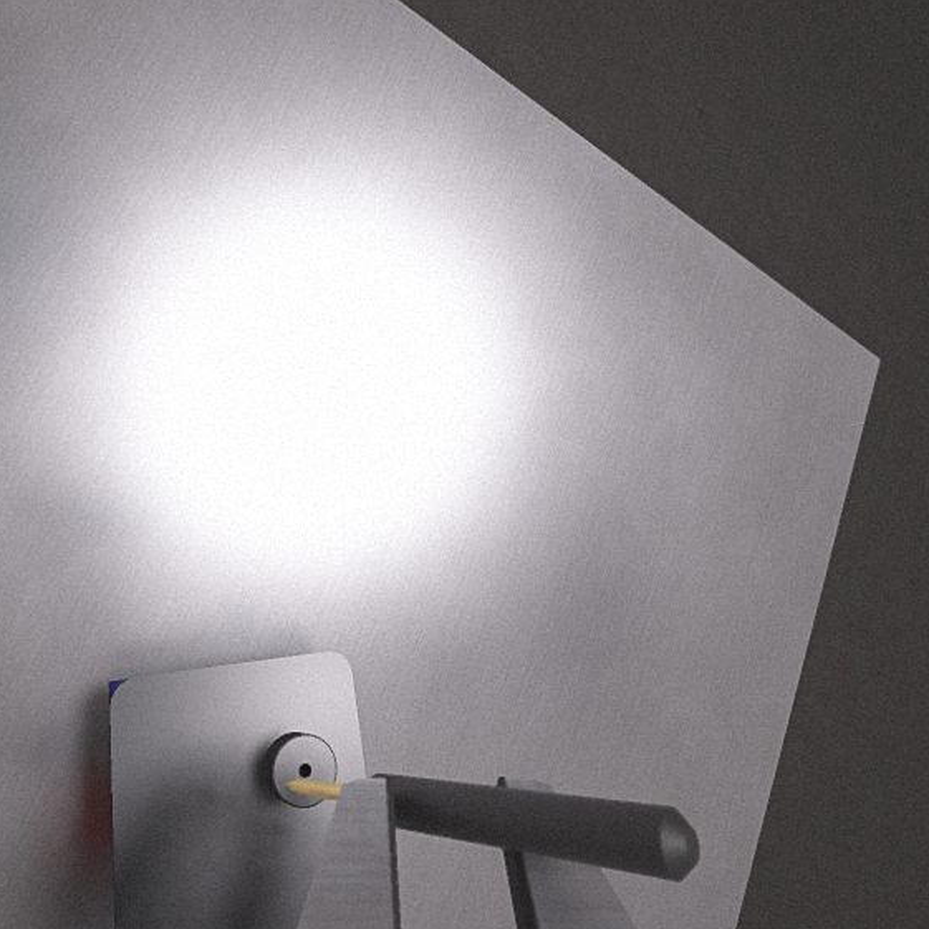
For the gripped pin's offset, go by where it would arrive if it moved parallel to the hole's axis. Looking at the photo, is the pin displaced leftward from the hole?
Yes
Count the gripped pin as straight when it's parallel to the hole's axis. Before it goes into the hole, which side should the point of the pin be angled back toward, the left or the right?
It should be angled back toward the right.
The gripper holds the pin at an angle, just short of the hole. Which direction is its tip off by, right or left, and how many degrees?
Left, 26 degrees
